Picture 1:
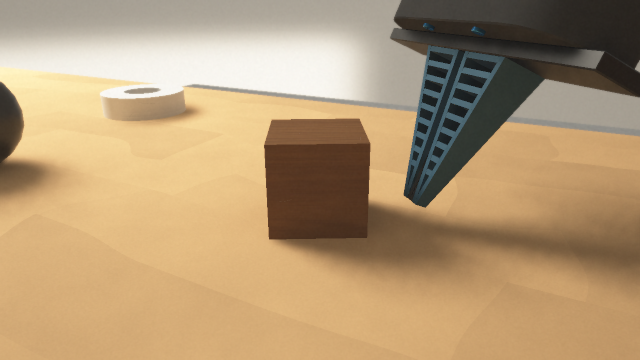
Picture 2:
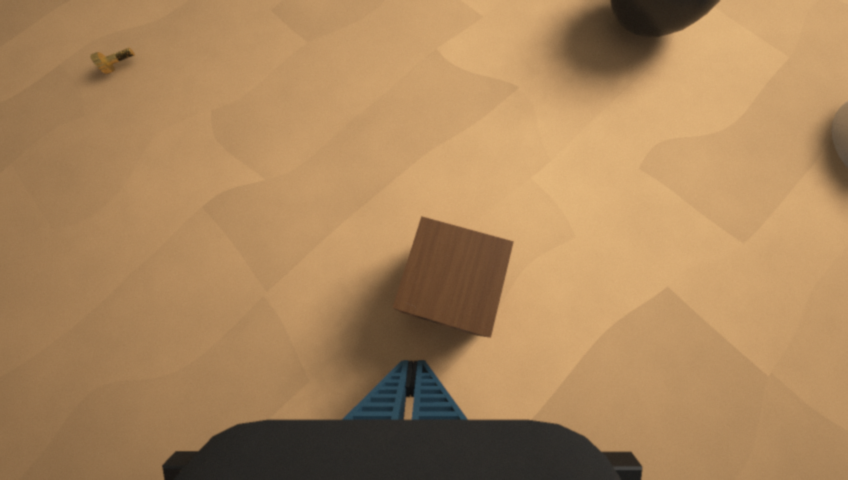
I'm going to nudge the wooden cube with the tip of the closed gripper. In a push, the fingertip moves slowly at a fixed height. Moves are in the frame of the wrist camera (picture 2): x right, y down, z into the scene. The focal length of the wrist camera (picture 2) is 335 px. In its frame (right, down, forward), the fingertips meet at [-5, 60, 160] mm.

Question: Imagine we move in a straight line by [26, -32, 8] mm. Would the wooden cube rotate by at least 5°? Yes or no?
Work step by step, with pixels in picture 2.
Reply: The push goes from [413, 365] to [466, 296].
In picture 2, it goes mostly up.
The center of mass is at [451, 280].
The push's line passes right of the center of mass.
Pushing up, right of the center of mass, turns it counterclockwise.
Answer: Yes
